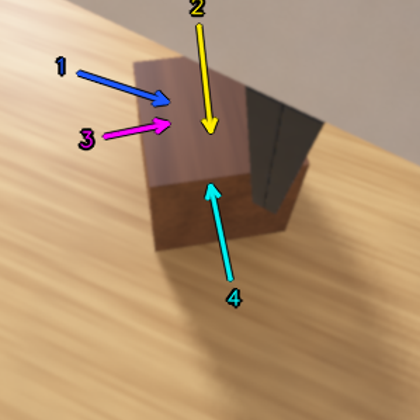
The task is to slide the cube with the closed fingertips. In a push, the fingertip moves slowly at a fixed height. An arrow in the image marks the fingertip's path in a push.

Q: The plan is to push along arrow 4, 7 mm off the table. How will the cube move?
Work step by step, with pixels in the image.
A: The push goes from (230, 279) to (210, 185).
In the image, it goes mostly up.
The center of mass is at (211, 149). Projected to the push's height, it's at (209, 175).
The push's line passes through the center of mass.
Pushing up, through the center of mass, slides it with almost no turn.
Answer: It slides along with almost no turn.
